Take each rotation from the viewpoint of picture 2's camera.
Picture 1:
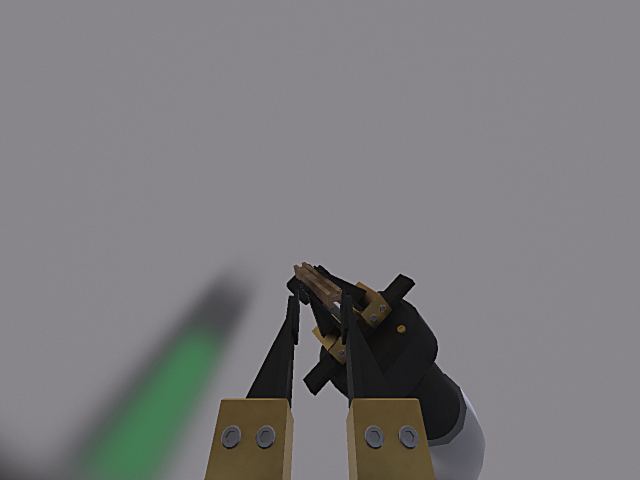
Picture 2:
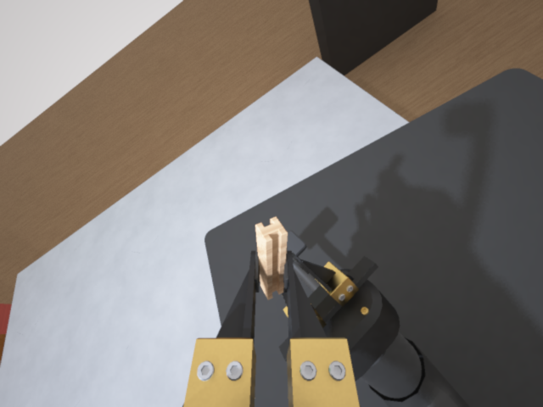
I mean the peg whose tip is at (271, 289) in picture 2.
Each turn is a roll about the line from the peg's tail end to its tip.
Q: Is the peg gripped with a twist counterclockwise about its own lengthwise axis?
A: Yes
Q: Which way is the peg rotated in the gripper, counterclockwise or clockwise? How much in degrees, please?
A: Counterclockwise, 27 deg
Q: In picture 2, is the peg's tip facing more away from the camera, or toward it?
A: Away
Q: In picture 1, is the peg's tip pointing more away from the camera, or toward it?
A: Toward
